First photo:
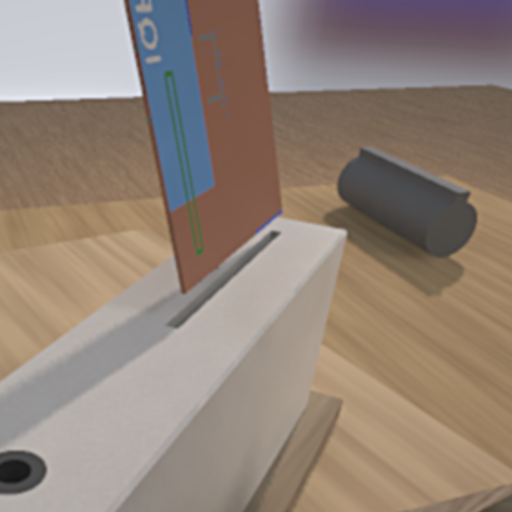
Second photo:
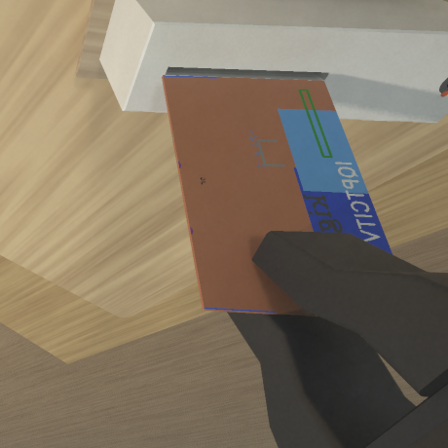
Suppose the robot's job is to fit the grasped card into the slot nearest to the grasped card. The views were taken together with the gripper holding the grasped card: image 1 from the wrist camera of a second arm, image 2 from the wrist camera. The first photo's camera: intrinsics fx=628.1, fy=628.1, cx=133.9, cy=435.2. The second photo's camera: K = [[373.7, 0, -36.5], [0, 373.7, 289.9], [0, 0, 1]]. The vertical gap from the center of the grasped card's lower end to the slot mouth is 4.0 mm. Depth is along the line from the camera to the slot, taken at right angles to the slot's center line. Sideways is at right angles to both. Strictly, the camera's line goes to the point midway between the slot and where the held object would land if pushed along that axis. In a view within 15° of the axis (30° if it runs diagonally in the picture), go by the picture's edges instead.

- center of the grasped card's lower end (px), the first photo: [239, 247]
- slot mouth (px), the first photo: [232, 271]
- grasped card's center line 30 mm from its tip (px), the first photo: [215, 83]
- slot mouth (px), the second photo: [246, 73]
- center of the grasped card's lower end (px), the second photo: [241, 78]
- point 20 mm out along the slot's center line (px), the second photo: [273, 100]
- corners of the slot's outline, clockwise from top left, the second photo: [168, 66], [330, 72], [324, 80], [164, 74]
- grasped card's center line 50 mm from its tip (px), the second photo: [276, 200]
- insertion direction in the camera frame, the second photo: [0.05, -0.78, 0.62]
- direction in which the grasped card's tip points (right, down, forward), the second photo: [0.07, -0.93, 0.37]
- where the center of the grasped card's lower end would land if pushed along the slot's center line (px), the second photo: [237, 73]
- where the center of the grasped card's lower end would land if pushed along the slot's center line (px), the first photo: [237, 266]

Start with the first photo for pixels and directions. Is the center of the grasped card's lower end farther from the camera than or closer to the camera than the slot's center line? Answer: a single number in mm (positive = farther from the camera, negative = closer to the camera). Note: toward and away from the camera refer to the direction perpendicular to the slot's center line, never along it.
3.0

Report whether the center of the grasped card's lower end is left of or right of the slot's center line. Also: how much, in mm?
right, 0.9 mm

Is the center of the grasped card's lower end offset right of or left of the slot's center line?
right

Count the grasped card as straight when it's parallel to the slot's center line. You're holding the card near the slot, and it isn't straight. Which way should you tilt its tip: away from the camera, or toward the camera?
away

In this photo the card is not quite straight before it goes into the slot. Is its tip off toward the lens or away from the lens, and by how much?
Toward the lens, 7°

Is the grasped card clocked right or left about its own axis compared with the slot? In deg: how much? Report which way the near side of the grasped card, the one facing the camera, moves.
right, 1°
